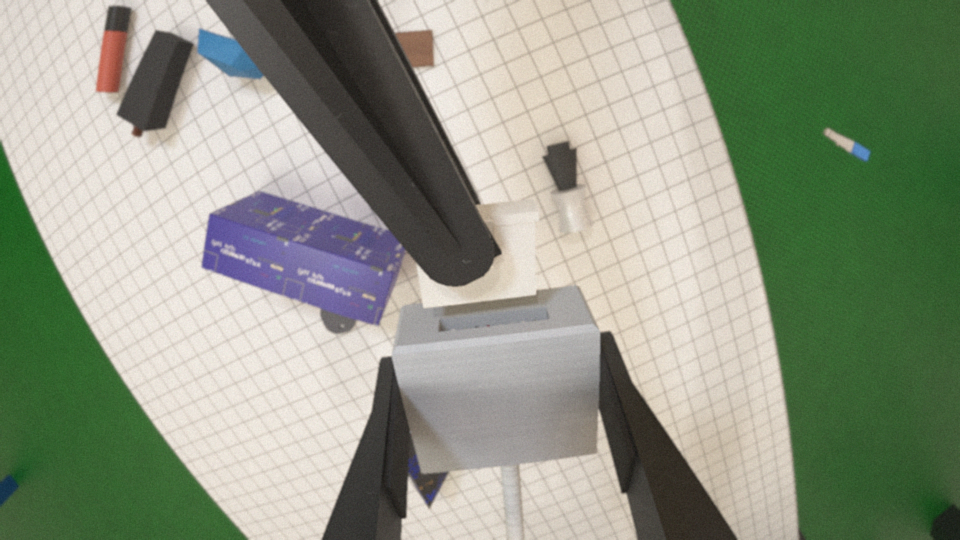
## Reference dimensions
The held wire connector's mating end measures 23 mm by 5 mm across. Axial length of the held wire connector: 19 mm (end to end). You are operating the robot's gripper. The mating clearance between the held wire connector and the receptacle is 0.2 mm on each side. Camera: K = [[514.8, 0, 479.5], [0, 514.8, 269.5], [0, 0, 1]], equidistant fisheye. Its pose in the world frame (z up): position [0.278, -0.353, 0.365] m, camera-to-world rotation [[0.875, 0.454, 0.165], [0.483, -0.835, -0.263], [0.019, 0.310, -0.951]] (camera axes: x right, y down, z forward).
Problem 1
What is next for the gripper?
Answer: Swing the held wire connector's back end 8° away from the viewer, pivoting on its leading end. Turn it 3° clockwise, as seen from its back end. Move the held wire connector 2.4 mm to the right. Then push it straight in.

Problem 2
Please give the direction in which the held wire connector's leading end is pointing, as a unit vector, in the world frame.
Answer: [0.53, -0.81, -0.26]

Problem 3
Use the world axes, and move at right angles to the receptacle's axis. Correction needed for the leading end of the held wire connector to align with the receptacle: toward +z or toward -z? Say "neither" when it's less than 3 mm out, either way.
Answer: neither

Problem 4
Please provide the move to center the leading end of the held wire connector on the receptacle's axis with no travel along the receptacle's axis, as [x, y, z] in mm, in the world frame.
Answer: [2.0, 1.4, 0.4]

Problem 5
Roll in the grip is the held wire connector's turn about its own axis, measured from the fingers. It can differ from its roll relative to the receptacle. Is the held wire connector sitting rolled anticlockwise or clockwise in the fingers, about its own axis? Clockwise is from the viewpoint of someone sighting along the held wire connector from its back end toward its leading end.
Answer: Clockwise
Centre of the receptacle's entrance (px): (493, 319)
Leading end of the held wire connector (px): (478, 295)
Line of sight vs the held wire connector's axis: 54°
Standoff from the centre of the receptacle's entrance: 5.9 mm
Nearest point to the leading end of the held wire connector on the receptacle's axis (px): (490, 294)
